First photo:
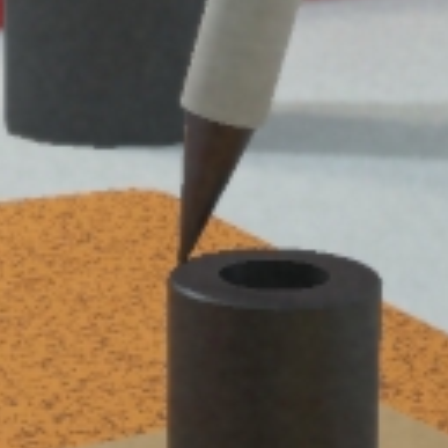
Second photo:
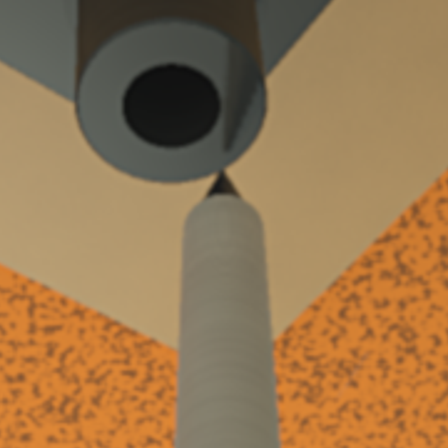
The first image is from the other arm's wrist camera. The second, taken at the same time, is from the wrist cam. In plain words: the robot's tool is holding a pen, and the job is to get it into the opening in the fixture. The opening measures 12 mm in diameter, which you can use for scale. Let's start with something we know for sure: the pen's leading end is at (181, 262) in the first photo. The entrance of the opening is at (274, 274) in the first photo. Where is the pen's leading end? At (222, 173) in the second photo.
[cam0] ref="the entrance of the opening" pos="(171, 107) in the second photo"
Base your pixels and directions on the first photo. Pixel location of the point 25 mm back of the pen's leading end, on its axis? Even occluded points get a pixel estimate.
(242, 42)

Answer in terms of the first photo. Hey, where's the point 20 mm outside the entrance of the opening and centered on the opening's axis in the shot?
(276, 94)

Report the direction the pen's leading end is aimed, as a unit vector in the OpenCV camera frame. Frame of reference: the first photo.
[-0.22, 0.93, 0.30]

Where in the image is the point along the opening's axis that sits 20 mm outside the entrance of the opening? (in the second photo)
(176, 213)

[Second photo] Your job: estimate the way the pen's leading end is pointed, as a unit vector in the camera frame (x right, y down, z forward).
[-0.01, -0.55, 0.83]

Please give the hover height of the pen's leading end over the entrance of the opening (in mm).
1.9 mm

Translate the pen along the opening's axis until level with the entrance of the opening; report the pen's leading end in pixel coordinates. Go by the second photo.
(221, 163)

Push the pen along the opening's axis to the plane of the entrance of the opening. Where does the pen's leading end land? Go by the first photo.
(181, 280)

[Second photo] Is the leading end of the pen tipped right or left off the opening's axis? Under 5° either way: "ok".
ok

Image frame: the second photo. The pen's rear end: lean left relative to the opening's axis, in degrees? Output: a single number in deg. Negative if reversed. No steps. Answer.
2

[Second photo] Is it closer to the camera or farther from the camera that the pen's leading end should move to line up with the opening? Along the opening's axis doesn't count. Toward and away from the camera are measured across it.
closer

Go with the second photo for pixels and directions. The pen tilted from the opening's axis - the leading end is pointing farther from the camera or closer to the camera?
farther

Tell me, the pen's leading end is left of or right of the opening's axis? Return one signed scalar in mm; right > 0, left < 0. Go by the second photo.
5.6
